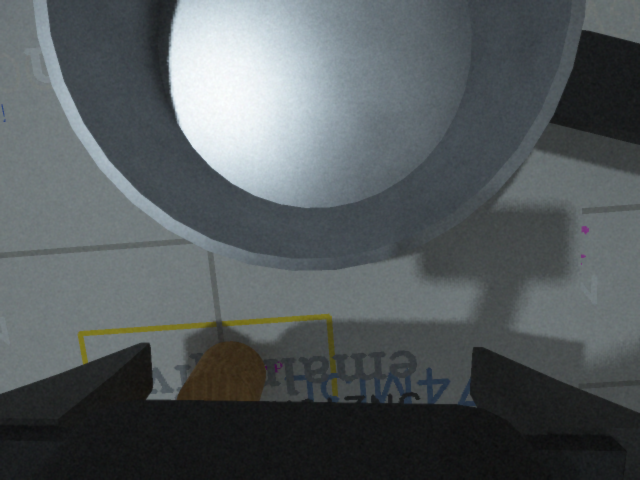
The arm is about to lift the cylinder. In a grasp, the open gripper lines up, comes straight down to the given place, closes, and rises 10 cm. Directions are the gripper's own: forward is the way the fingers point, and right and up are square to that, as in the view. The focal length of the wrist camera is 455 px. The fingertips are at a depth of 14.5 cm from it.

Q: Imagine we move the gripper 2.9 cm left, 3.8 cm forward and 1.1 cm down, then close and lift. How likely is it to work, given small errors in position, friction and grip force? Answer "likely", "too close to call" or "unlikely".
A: too close to call

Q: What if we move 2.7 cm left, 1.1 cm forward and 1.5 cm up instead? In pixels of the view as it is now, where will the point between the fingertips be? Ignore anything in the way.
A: (232, 310)

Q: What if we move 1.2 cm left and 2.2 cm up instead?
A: (273, 302)
